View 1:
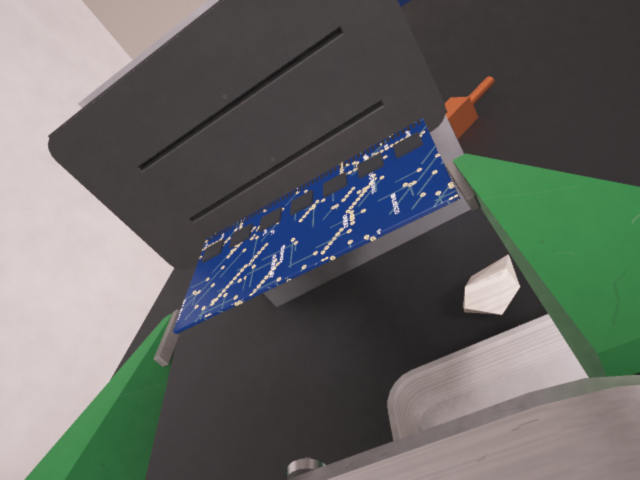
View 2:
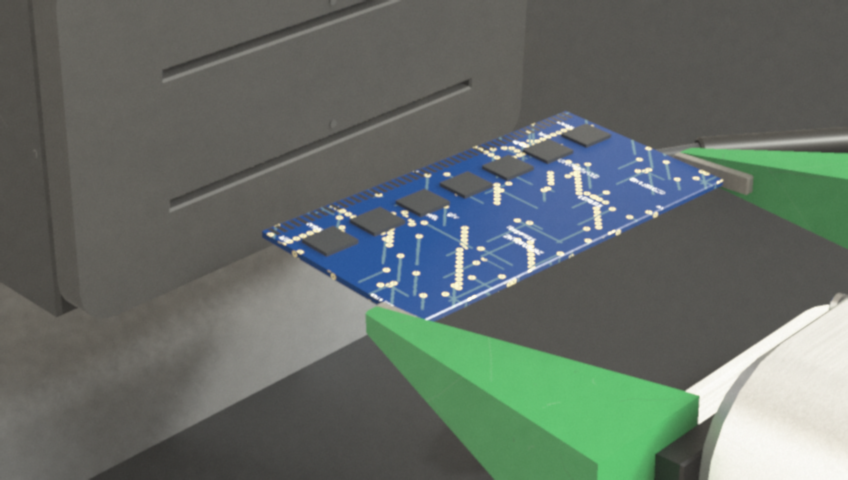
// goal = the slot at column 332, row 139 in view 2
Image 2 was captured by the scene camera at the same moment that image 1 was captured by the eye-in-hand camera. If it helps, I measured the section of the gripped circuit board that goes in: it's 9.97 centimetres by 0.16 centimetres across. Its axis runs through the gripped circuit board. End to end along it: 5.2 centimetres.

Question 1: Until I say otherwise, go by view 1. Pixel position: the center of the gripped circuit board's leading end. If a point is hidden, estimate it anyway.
(305, 185)

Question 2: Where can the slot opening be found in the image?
(279, 167)

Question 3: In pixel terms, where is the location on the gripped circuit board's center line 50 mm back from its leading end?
(298, 270)

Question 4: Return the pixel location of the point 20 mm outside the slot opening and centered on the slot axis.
(277, 189)

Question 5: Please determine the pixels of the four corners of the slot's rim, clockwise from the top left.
(192, 217), (375, 104), (378, 108), (195, 220)

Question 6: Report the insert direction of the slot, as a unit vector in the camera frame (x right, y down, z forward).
[-0.04, -0.58, 0.81]

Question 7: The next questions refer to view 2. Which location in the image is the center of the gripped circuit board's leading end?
(424, 169)

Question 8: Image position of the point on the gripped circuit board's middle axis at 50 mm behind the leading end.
(577, 246)

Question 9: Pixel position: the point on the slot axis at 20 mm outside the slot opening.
(390, 166)

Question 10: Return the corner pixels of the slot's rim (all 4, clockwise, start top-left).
(178, 198), (464, 82), (464, 89), (179, 206)

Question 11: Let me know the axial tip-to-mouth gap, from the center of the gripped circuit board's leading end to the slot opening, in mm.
21.1 mm

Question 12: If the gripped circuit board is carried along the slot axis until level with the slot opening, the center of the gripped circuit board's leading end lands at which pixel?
(362, 142)

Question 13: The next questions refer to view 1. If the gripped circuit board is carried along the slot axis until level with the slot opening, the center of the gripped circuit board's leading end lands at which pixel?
(304, 161)

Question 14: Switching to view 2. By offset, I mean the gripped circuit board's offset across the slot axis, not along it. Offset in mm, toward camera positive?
-10.9 mm

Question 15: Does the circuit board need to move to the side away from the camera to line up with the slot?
No

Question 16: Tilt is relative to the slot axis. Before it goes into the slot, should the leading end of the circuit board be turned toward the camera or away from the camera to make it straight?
toward

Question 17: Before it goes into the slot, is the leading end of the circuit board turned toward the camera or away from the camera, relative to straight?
away

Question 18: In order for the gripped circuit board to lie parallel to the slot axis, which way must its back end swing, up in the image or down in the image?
up

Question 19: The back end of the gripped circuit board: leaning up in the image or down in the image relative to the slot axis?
down
